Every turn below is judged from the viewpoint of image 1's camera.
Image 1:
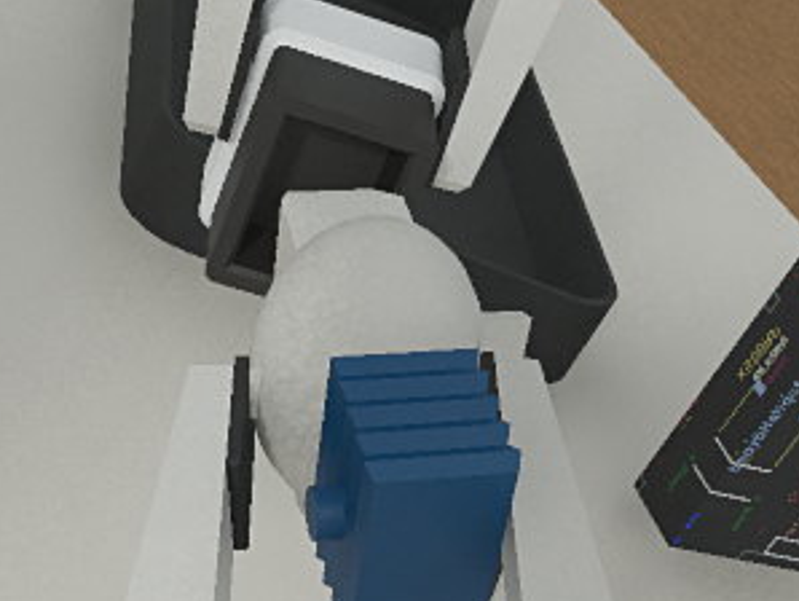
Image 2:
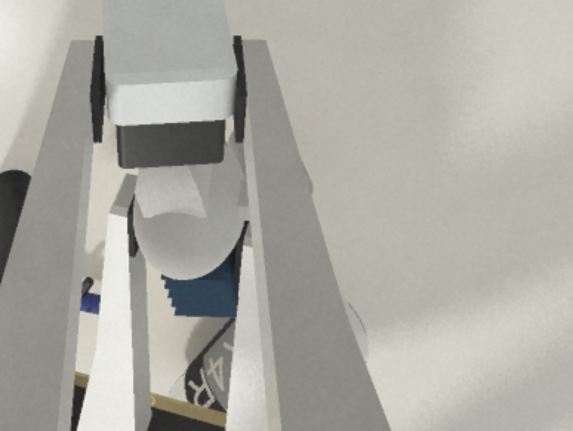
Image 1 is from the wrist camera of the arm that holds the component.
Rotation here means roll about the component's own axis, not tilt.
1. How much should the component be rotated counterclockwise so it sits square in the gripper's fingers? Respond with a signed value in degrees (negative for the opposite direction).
+7
